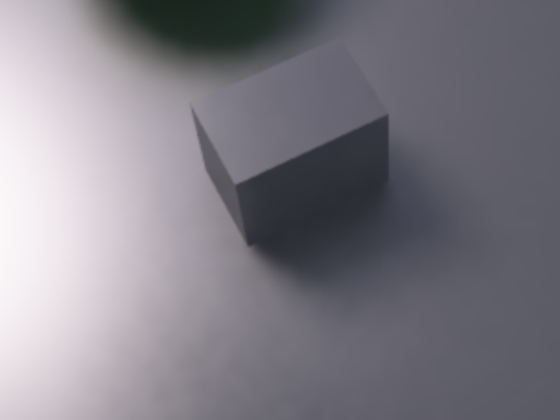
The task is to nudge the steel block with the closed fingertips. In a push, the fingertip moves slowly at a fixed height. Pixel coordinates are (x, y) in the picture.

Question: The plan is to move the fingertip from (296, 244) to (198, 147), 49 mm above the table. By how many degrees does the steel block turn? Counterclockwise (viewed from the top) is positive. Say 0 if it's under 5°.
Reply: -37
